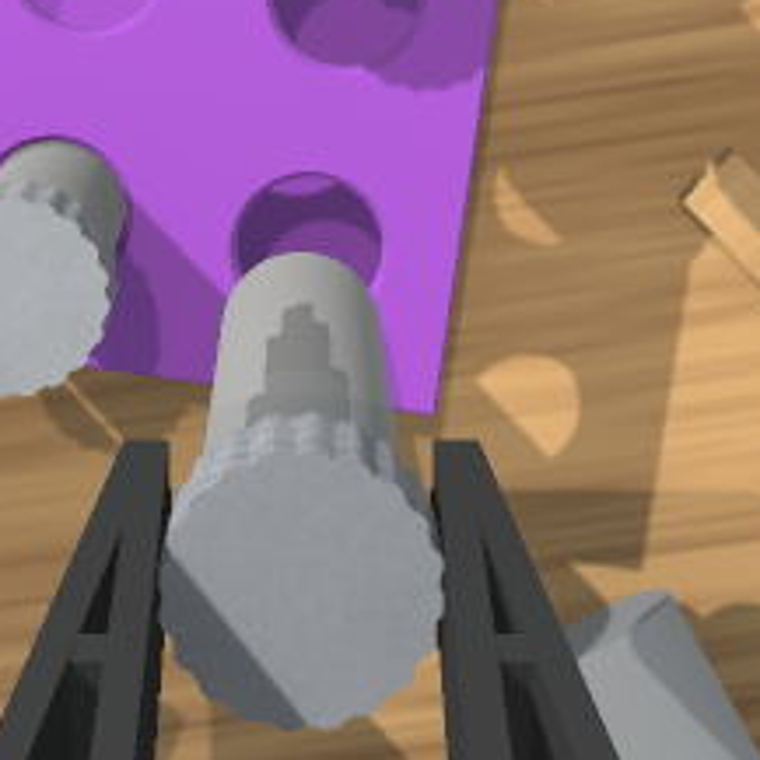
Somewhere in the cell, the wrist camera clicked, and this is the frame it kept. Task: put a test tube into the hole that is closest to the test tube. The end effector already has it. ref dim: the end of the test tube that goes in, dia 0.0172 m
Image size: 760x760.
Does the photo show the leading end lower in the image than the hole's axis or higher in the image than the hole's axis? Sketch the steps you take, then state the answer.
Leading end at [301, 327], hole at [309, 250]
Gap along the axis ≈ 33.4 mm
Pushed straight in, it lands at [301, 256]
Its miss has a component of 5.6 px down in the image
Scale that way ≈ 7.91 px/mm
Offset = 5.6 / 7.91 = 0.7 mm
=> lower
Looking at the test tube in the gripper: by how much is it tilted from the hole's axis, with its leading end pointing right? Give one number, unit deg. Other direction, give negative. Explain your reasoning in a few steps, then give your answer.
Leading end at [301, 327]
50 mm back along its center line: [301, 483]
If it were straight, that would be at [301, 483]
The difference has a component of 0.0 px left
At about 11.72 px/mm, that's 0.0 / 11.72 = 0.0 mm
Its back end leans asin(0.0 / 50) = 0° that way
=> 0
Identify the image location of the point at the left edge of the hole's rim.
[236, 250]
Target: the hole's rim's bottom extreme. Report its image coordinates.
[309, 322]
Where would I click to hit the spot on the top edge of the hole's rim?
[309, 178]
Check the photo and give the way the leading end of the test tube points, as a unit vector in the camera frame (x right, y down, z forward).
[0.00, -0.08, 1.00]
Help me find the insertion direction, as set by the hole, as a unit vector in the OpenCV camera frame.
[0.00, -0.08, 1.00]
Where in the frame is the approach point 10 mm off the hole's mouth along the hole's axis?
[310, 269]
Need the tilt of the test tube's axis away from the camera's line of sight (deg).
15 deg
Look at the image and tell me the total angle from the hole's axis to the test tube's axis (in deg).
0 deg
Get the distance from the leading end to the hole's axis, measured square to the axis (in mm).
1.3 mm
